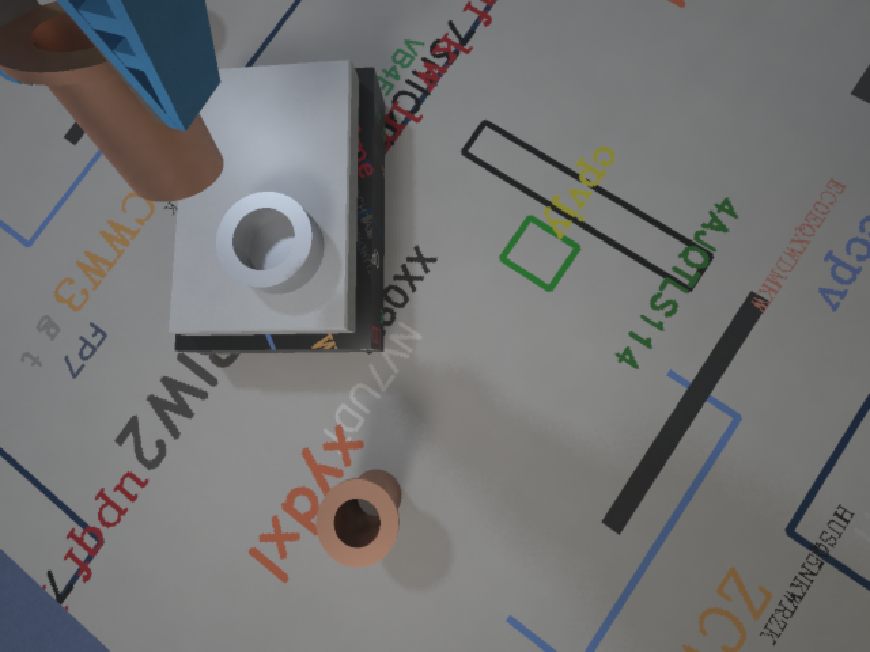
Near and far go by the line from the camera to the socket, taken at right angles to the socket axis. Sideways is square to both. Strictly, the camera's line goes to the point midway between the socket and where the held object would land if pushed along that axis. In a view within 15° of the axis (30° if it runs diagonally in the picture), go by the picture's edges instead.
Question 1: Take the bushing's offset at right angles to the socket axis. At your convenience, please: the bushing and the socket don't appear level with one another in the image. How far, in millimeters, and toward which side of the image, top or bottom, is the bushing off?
Toward the top, 2.3 mm
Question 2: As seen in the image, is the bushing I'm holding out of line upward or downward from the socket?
upward
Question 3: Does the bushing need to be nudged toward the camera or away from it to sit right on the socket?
Toward it
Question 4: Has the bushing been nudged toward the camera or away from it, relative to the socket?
Away from it
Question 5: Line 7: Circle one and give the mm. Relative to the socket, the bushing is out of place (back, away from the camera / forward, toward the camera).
Back, away from the camera, 3.9 mm
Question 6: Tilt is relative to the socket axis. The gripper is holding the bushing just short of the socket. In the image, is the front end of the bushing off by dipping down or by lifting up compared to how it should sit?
down
